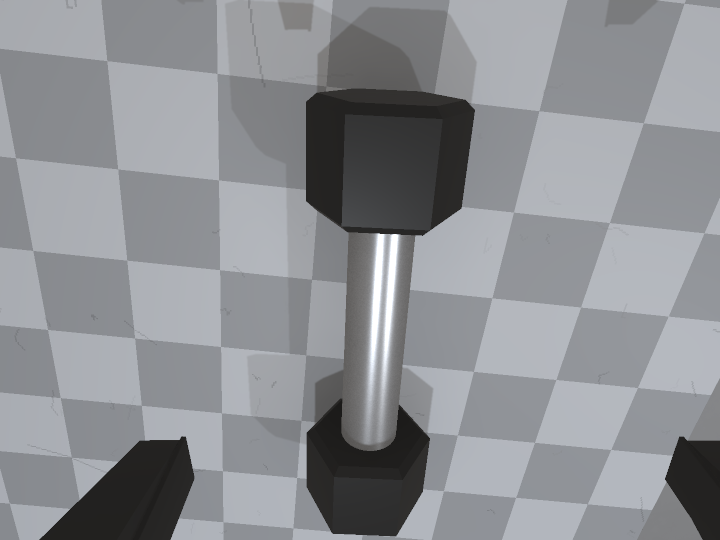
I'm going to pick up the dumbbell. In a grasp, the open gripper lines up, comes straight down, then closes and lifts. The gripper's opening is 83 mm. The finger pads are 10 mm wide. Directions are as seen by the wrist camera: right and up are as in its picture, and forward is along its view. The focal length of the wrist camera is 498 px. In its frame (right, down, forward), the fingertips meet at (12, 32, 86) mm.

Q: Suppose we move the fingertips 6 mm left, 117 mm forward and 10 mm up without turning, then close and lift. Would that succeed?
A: Yes.
